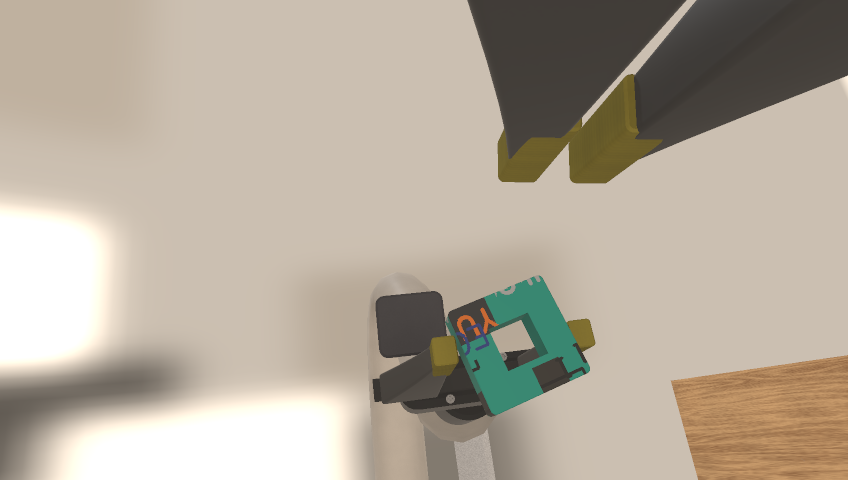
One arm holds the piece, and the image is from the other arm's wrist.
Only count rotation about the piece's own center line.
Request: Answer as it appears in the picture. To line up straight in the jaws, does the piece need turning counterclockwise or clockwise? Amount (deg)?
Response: 16 degrees clockwise
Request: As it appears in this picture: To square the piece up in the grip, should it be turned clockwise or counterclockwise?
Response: clockwise
